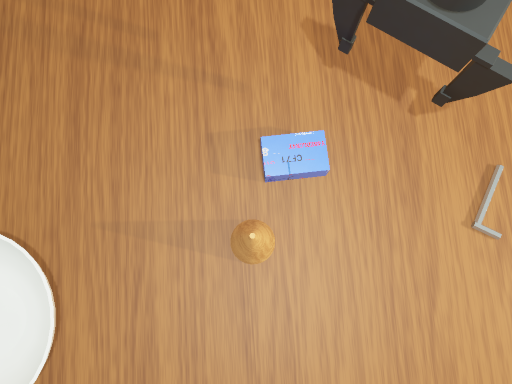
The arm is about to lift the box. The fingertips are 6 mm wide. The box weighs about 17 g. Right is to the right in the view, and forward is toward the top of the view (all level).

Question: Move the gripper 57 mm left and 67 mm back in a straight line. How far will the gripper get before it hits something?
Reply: All the way
